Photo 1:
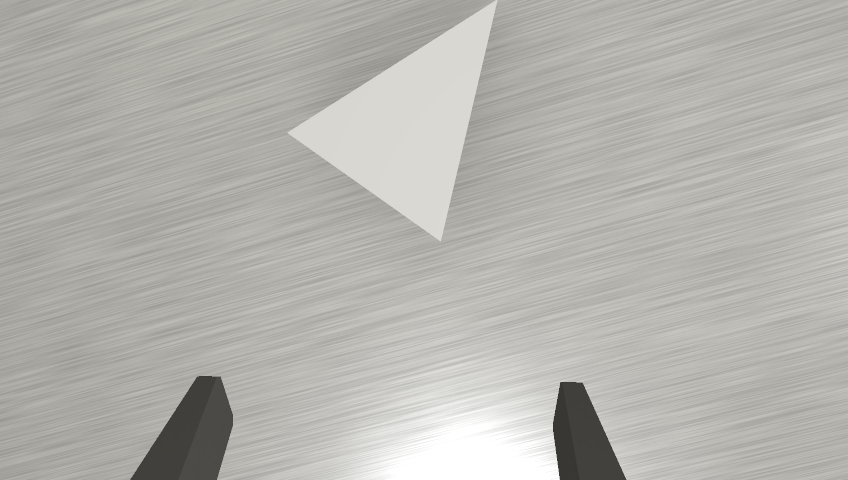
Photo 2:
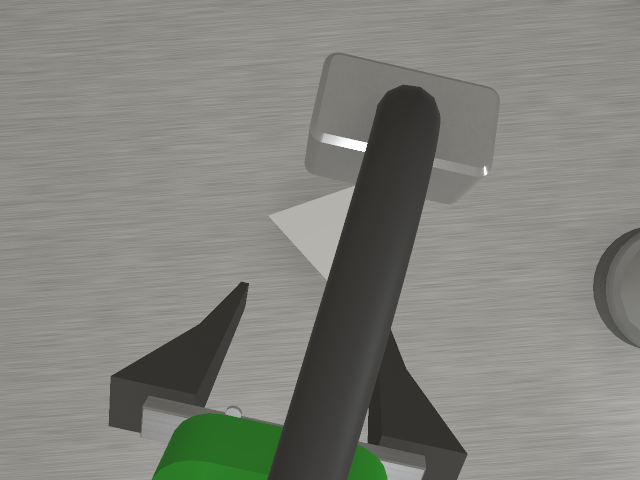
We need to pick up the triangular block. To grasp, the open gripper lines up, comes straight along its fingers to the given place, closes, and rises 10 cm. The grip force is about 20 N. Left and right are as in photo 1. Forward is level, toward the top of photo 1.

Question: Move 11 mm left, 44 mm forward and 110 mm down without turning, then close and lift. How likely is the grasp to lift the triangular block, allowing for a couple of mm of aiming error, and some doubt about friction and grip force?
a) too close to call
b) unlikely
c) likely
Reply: c

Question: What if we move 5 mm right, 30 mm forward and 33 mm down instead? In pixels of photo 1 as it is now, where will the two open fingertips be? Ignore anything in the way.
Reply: [289, 205] and [562, 207]

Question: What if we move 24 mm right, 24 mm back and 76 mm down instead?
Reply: [392, 354] and [592, 357]

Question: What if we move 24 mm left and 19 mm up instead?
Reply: [38, 450] and [422, 458]
